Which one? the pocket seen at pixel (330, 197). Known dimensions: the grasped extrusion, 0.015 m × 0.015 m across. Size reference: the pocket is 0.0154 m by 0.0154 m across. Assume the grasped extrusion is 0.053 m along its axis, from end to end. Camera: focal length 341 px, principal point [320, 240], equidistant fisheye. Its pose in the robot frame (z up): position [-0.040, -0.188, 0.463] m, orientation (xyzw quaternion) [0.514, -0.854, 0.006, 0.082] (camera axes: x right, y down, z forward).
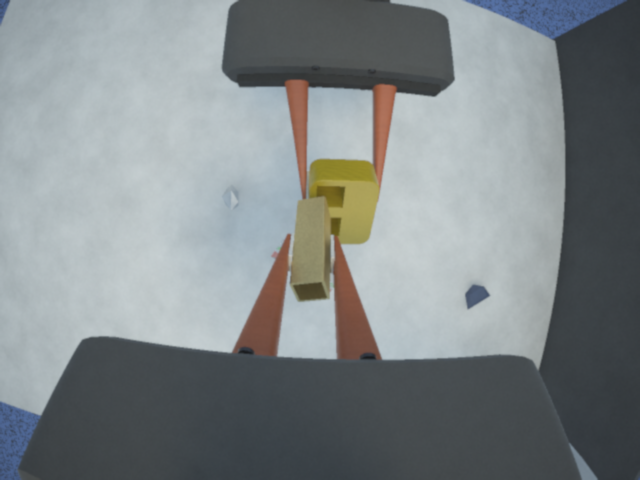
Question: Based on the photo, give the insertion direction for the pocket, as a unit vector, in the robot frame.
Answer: [0.56, -0.38, -0.73]

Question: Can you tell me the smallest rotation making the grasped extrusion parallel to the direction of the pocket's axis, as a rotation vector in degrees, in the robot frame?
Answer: [2, 0, 2]

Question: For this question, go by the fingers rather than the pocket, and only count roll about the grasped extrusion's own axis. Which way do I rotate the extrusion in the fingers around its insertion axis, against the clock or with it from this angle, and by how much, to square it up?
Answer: With the clock, 15°

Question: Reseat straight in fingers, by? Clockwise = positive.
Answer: +15°

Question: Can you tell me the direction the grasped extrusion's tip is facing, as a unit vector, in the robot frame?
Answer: [0.55, -0.43, -0.72]

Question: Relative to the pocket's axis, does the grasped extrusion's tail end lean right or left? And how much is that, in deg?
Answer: left, 3 deg

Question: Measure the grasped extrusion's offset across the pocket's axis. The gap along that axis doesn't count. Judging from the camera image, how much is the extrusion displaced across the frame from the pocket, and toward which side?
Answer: 9.0 mm toward the left

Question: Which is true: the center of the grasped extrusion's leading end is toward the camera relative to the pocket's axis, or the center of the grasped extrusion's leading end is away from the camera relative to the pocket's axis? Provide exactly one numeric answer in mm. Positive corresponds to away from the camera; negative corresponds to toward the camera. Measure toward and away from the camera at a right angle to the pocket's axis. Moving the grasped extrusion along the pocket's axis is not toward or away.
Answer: +0.6

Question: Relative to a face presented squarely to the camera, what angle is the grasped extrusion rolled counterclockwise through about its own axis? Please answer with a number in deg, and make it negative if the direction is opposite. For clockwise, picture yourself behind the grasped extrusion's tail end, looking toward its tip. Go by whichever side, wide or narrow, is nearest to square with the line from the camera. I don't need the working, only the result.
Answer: +15

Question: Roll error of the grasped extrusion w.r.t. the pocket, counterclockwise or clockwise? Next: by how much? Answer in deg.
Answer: counterclockwise, 15 deg

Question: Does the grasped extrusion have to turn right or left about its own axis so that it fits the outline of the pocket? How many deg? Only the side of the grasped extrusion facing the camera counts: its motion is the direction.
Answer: right, 15 deg
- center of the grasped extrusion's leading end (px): [314, 208]
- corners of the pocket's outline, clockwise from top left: [316, 185], [345, 186], [342, 207], [315, 207]
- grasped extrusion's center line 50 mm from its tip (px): [310, 286]
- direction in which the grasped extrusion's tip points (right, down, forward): [0.02, -0.74, 0.68]
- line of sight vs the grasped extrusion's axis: 42 deg
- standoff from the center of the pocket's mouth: 8.3 mm
